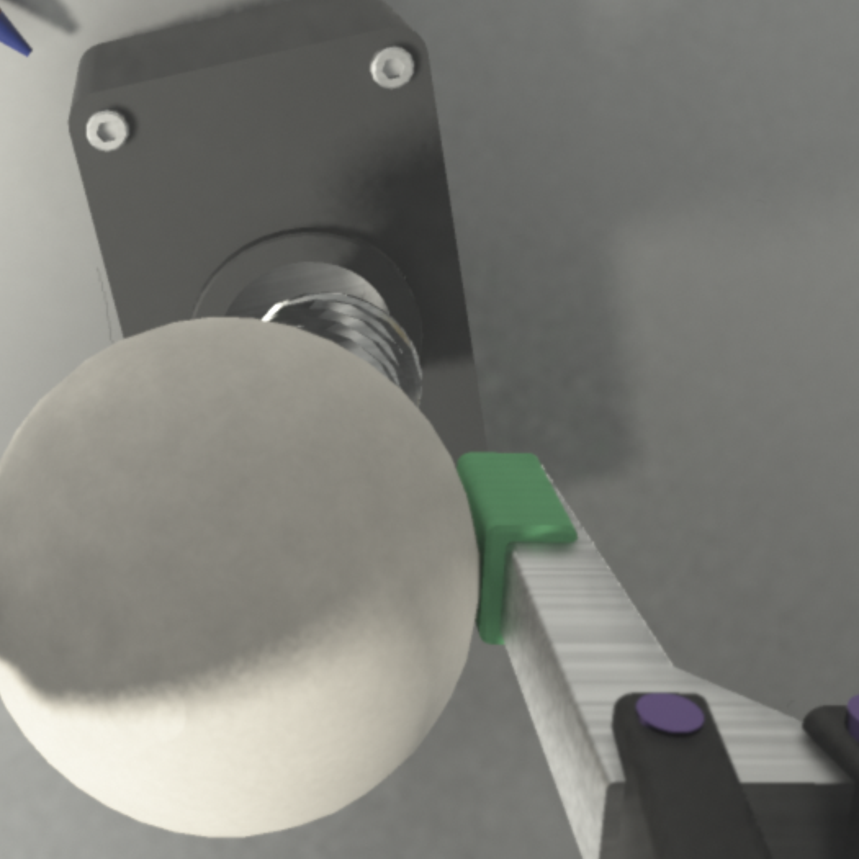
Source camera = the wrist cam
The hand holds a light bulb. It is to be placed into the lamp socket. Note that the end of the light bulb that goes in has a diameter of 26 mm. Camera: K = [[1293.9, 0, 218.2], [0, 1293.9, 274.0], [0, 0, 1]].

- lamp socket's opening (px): (306, 344)
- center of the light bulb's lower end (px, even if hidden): (333, 376)
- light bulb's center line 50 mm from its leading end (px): (241, 537)
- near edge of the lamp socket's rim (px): (282, 266)
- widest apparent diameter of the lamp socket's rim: 176 px
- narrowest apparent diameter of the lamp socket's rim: 158 px
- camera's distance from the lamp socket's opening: 19.8 cm
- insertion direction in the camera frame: [-0.06, -0.37, 0.93]
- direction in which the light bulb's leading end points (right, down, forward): [0.27, -0.26, 0.92]
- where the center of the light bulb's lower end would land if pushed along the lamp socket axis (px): (318, 327)

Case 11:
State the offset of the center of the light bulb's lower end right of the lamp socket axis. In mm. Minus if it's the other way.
2.5

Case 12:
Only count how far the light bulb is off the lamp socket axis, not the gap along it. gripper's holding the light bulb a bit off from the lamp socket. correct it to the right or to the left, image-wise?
to the left

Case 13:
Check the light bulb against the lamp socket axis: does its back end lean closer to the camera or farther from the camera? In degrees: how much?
closer, 11°

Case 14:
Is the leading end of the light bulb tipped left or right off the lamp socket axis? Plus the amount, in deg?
right, 17°

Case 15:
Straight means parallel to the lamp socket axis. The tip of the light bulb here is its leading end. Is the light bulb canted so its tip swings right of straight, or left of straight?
Right

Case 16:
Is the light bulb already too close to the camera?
Yes

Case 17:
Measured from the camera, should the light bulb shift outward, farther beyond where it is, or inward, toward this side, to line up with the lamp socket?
Outward
